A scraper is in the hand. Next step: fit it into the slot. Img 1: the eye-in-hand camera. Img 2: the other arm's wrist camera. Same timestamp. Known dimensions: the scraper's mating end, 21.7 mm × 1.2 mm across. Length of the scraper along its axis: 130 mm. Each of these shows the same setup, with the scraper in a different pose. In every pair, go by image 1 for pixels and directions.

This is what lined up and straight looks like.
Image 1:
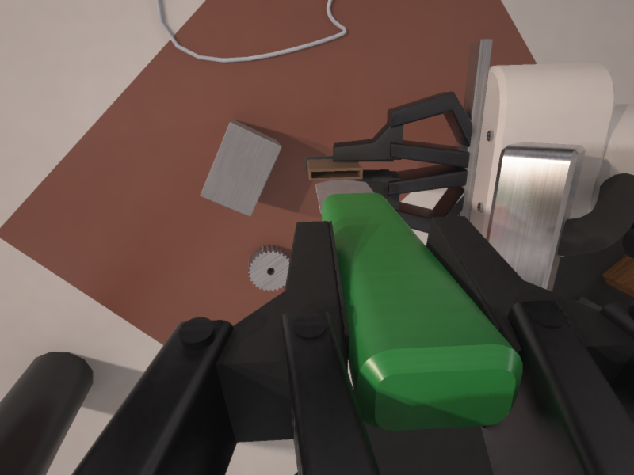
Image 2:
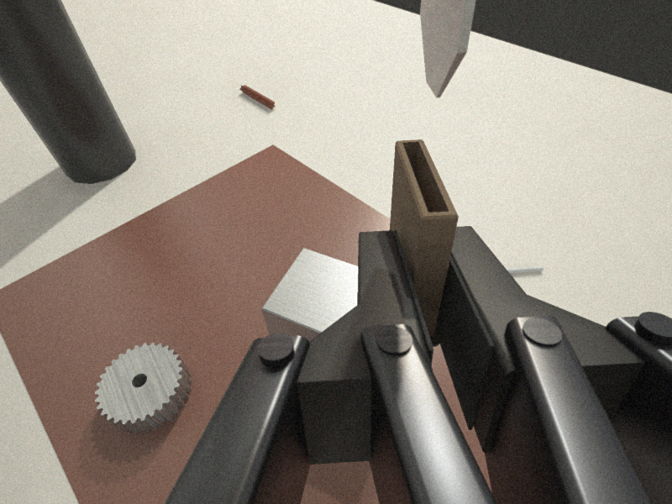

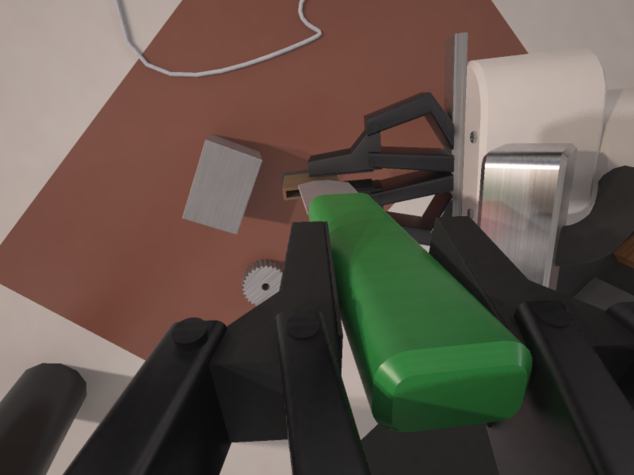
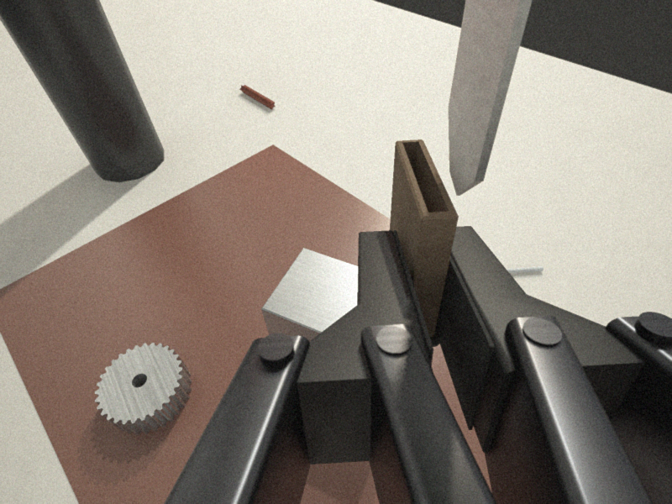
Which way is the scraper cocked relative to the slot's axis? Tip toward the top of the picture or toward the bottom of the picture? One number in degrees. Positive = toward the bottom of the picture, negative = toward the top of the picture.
+0.1

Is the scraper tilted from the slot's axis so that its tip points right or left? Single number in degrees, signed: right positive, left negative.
-3.6
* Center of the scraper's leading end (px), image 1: (321, 181)
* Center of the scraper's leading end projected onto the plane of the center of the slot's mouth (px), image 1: (321, 180)

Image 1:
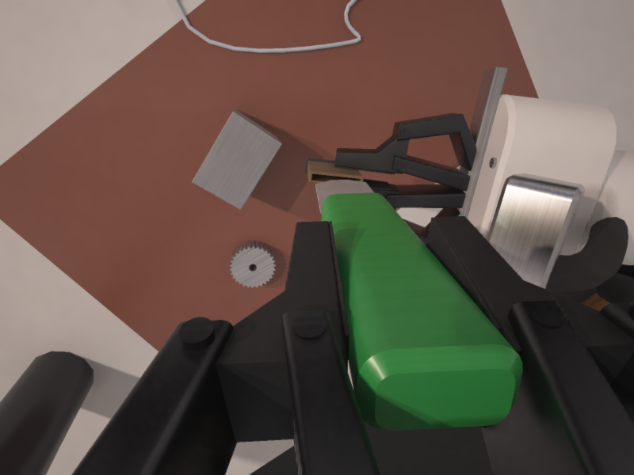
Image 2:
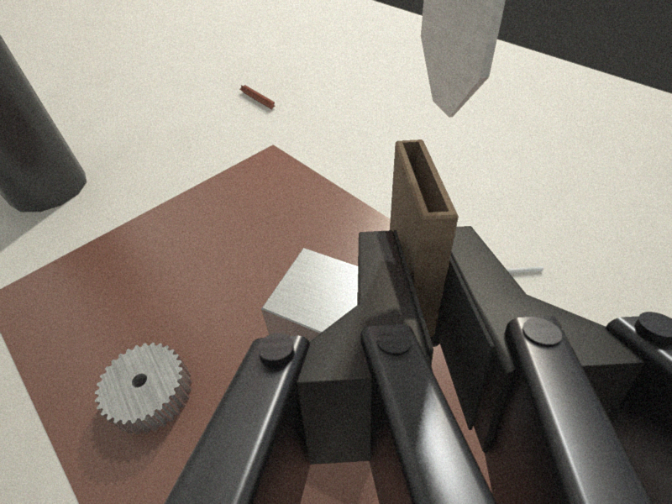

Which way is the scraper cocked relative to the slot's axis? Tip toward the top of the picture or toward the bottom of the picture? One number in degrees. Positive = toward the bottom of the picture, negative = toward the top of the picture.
0.0

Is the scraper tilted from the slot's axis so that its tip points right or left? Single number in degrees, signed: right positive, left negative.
0.0
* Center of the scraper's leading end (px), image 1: (338, 180)
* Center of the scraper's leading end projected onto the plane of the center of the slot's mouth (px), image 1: (336, 175)

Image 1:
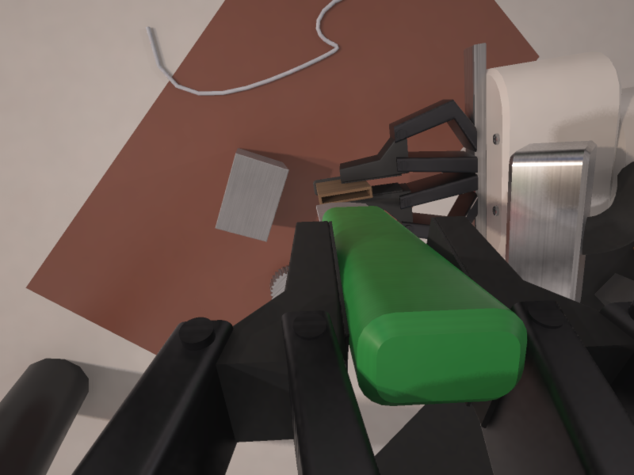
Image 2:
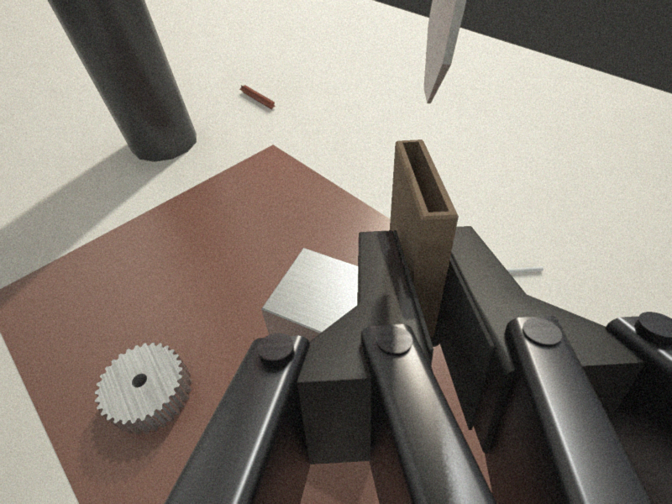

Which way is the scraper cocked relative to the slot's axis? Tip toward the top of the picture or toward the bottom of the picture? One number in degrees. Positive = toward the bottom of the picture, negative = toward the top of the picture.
+5.3

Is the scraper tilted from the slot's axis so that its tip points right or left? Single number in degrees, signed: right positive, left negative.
+0.1
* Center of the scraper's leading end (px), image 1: (339, 203)
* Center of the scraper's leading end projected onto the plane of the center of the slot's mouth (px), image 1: (336, 197)

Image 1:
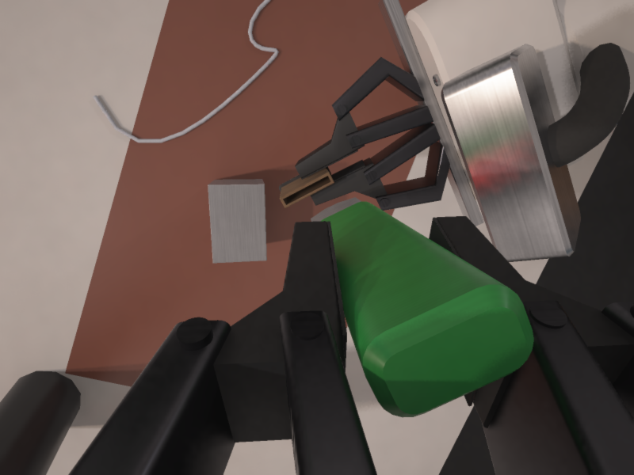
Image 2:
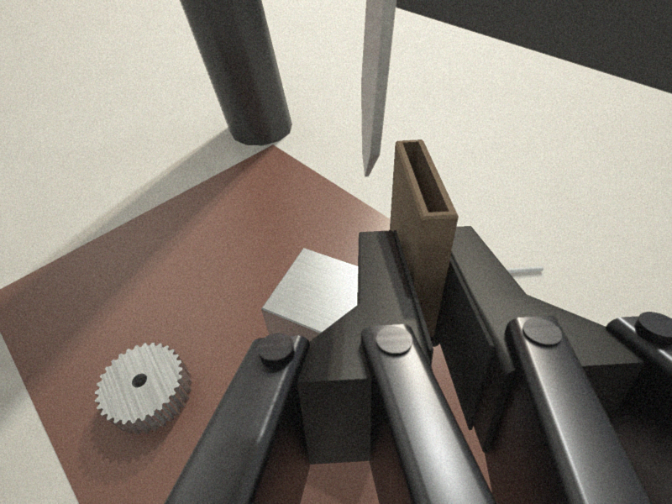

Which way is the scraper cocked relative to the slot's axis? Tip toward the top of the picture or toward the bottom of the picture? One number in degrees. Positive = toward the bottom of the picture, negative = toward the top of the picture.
+4.0

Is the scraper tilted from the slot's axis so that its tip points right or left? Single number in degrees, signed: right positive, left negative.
-0.9
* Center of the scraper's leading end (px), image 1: (331, 206)
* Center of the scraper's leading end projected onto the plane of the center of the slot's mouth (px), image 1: (330, 203)
